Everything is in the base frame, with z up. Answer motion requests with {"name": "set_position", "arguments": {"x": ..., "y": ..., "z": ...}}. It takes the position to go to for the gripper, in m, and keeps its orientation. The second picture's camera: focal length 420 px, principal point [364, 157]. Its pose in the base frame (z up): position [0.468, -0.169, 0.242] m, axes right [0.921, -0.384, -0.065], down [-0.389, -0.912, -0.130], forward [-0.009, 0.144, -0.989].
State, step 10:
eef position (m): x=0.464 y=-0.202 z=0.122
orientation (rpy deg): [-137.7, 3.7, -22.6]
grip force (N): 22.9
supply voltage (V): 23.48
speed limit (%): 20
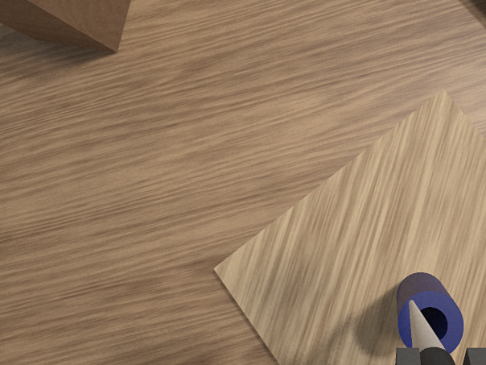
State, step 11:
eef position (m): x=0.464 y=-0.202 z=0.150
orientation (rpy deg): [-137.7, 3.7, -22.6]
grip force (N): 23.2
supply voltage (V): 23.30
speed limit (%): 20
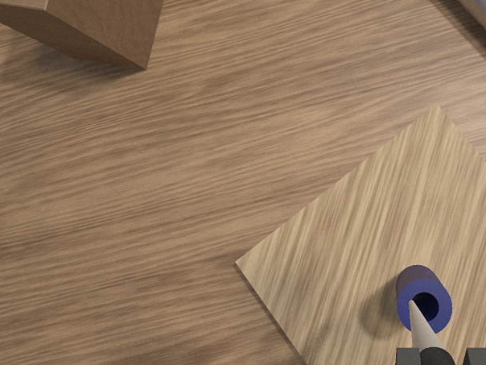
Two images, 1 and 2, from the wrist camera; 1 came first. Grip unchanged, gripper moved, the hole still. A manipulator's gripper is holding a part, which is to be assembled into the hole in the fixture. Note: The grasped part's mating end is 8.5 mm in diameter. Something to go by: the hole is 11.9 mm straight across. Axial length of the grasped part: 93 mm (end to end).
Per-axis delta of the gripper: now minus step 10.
x=0.000 y=0.000 z=0.028
